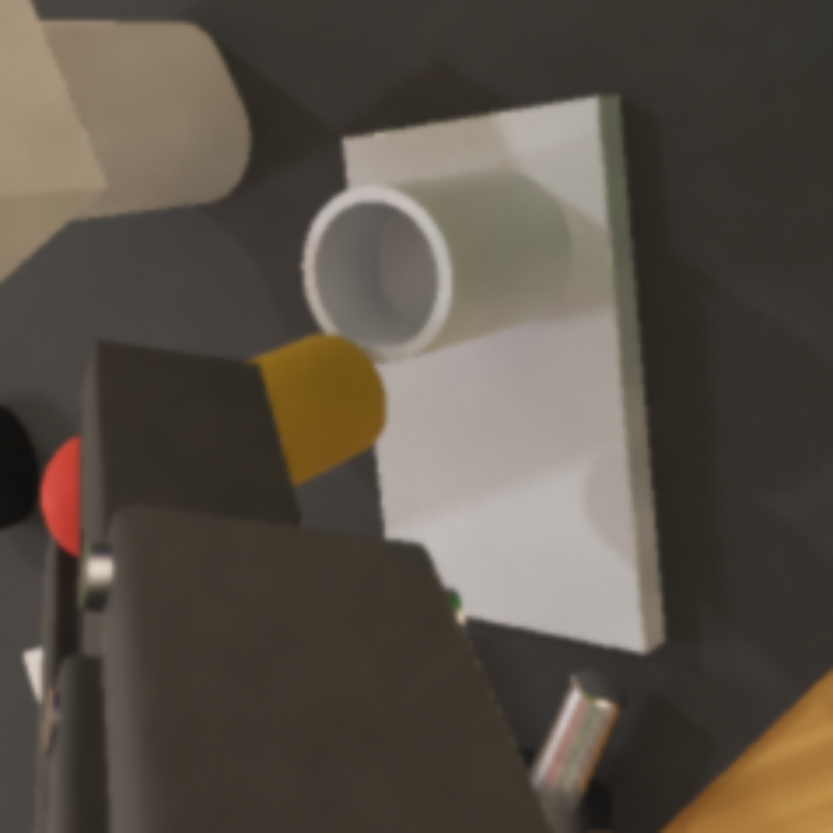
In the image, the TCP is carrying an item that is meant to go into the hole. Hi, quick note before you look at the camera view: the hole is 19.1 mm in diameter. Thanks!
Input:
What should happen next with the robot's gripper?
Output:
Swing the item's back end 5° up in the image, pivoting on its leading end. Move the item 13 mm up in the image and 10 mm toward the camera. Then push it straight in.
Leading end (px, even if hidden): (337, 393)
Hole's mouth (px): (373, 275)
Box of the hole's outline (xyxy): [314, 200, 438, 349]
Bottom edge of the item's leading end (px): (356, 448)
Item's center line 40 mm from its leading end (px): (113, 493)
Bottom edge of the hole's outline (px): (393, 348)
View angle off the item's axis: 42°
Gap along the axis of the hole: 1 mm
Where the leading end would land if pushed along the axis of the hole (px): (341, 391)
